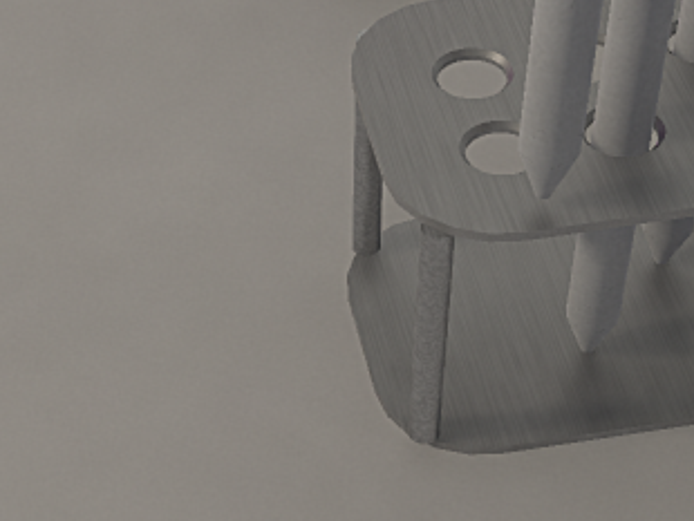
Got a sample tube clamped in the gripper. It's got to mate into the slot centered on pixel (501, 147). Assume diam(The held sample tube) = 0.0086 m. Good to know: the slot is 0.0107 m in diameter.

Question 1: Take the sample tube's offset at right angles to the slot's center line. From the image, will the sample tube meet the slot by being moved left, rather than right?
Yes
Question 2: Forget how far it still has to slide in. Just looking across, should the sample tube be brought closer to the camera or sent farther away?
farther away
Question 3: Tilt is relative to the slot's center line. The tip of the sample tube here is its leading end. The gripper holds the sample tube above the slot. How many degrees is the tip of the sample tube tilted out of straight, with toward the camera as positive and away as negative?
+4°
